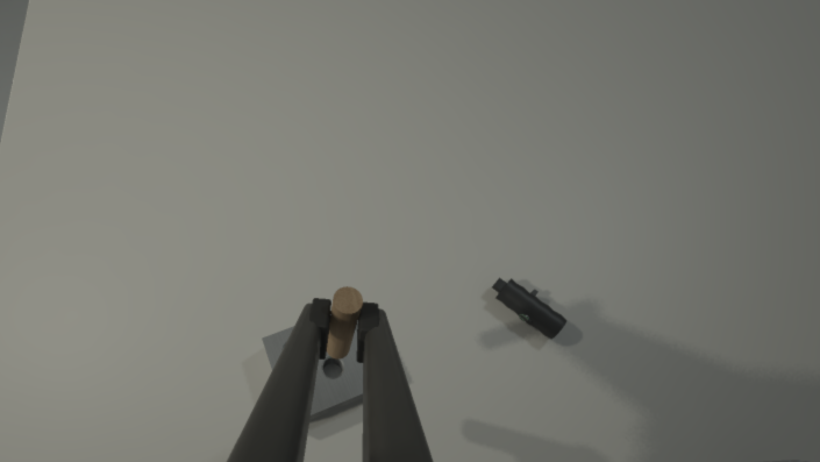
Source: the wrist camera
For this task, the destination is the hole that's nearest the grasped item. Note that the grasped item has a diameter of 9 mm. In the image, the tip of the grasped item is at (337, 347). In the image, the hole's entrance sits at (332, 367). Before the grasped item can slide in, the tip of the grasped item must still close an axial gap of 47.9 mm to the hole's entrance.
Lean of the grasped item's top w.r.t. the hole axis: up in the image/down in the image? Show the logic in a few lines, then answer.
Tip at (337, 347)
30 mm back along its center line: (344, 315)
If it were straight, that would be at (340, 321)
The difference has a component of 6.6 px up in the image
At about 2.99 px/mm, that's 6.6 / 2.99 = 2.2 mm
Its top leans asin(2.2 / 30) = 4° that way, so its tip points down in the image
So: up

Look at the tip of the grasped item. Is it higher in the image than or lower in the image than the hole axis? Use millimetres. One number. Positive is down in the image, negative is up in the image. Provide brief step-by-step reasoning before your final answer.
Tip at (337, 347), hole at (332, 367)
Gap along the axis ≈ 47.9 mm
Pushed straight in, it lands at (334, 375)
Its miss has a component of 7.8 px down in the image
Scale that way ≈ 2.15 px/mm
Offset = 7.8 / 2.15 = 3.6 mm
So: 3.6
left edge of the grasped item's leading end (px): (325, 347)
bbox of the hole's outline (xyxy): [322, 357, 342, 377]
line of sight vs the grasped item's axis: 20 degrees
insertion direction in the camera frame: [-0.02, 0.48, 0.88]
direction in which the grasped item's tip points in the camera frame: [-0.06, 0.54, 0.84]
